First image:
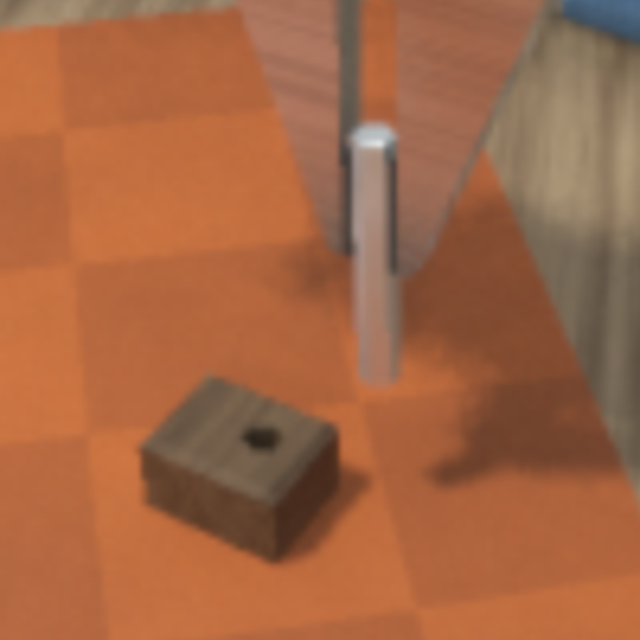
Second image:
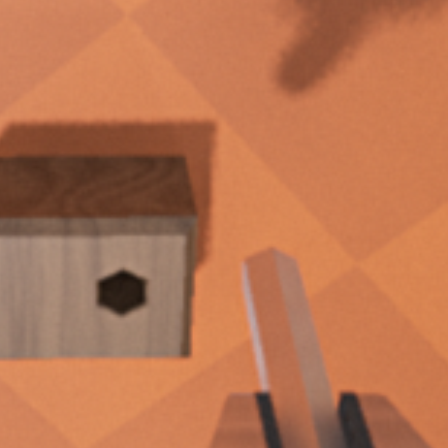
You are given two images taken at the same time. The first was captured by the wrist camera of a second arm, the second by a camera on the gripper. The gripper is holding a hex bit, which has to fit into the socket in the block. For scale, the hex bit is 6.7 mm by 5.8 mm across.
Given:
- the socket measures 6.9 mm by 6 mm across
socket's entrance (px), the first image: (263, 436)
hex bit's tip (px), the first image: (379, 376)
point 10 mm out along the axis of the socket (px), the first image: (261, 392)
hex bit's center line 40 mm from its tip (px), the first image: (374, 171)
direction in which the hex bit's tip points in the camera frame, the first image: [0.02, 0.81, 0.59]
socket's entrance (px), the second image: (122, 293)
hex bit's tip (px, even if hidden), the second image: (269, 269)
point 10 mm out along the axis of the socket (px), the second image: (128, 347)
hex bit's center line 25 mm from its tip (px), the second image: (306, 434)
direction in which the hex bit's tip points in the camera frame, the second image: [0.02, -0.37, 0.93]
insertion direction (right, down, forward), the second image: [-0.01, -0.37, 0.93]
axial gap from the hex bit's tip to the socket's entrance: 11.4 mm
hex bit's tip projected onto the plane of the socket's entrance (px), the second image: (252, 212)
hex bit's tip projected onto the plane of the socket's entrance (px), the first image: (378, 427)
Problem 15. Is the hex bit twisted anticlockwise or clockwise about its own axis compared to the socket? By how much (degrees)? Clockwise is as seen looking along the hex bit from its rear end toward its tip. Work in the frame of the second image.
0°
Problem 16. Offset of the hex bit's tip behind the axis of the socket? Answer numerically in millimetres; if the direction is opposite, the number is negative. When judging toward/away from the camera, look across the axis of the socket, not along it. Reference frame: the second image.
-8.3
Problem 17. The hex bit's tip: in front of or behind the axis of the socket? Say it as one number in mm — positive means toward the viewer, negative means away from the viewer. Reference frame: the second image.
+8.3
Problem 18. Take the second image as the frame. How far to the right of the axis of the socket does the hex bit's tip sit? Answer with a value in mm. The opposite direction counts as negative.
+17.1
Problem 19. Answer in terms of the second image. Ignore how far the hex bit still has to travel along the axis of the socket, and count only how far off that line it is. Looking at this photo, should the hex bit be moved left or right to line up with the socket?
It should be moved left.
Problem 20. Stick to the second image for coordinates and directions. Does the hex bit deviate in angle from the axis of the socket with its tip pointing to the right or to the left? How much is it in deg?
right, 2°
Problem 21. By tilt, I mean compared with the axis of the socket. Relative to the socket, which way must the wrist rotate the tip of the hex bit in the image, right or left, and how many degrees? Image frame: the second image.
Left, 2 degrees
